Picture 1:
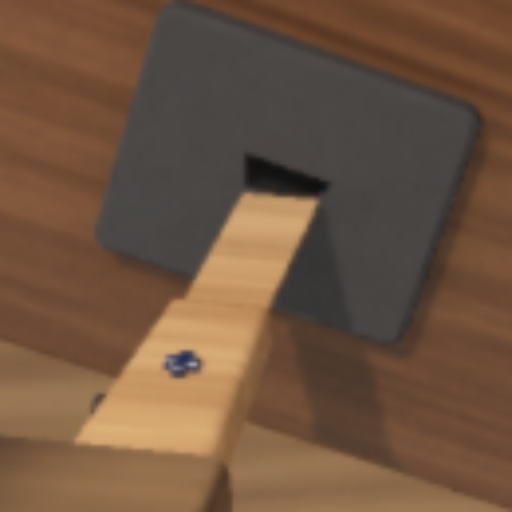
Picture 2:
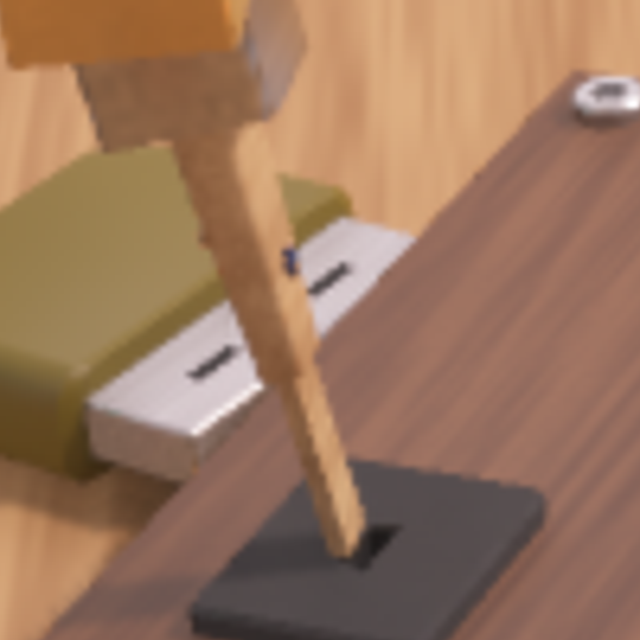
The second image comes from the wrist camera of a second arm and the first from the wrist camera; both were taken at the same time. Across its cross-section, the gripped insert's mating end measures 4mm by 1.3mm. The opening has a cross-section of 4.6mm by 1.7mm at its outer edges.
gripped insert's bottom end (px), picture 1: x=281, y=206
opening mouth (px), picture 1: x=283, y=183
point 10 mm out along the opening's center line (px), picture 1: x=238, y=253
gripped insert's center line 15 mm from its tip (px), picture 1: x=197, y=372
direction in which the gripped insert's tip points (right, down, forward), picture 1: [0.06, -0.50, 0.86]
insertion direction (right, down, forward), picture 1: [-0.01, -0.34, 0.94]
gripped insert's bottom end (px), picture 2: x=347, y=540
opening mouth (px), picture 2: x=367, y=546
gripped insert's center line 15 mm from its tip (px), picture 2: x=269, y=298
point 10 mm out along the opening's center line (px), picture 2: x=348, y=387
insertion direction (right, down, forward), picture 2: [0.13, 0.79, 0.60]
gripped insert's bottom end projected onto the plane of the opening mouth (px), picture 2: x=347, y=546
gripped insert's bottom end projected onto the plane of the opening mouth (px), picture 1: x=283, y=203

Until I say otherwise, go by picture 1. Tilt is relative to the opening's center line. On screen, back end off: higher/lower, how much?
Lower, 10°

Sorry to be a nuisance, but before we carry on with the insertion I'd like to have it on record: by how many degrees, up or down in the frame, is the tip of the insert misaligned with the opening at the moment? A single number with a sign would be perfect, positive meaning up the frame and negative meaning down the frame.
+10°

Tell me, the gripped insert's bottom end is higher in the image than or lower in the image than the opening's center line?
lower

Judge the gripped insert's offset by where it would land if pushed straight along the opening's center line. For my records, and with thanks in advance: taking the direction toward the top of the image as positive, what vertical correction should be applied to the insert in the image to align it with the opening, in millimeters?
+1.1 mm

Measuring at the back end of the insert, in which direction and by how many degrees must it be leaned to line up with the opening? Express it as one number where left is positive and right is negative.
-4°

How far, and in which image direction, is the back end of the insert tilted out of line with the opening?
4° to the left

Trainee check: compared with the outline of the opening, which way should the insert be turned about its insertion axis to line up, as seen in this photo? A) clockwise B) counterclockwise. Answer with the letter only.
A

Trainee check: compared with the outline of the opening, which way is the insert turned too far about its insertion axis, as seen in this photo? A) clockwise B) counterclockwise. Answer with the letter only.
B

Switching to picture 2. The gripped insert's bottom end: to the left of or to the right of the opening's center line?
left

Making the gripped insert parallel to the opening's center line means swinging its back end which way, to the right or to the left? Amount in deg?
9° right

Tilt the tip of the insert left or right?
Left
